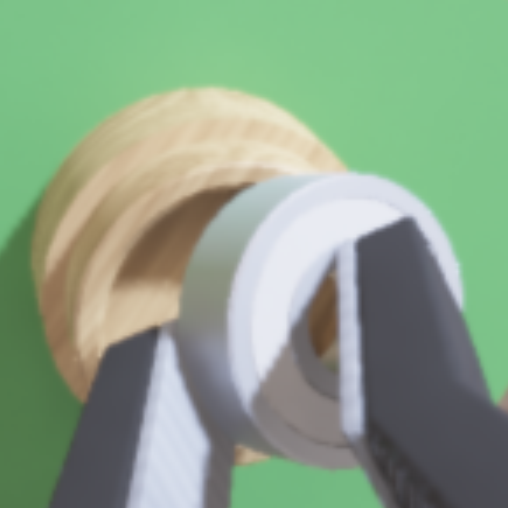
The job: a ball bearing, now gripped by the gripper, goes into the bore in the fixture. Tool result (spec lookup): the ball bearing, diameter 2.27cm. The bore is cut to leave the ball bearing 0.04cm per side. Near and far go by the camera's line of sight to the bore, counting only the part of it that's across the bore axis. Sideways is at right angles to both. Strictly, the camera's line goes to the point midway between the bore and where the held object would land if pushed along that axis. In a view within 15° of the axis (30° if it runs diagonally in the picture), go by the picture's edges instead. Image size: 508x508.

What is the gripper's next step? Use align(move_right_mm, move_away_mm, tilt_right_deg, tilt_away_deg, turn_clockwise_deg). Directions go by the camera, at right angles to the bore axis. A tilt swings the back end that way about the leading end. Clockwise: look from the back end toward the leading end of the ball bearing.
align(-4.7, 3.7, -24, 1, 0)
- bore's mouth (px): (236, 317)
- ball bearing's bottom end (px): (299, 313)
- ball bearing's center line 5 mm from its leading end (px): (333, 317)
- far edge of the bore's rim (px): (298, 416)
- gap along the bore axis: 1.48 cm
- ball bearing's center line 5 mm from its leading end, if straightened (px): (313, 335)
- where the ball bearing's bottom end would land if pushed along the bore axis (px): (260, 257)
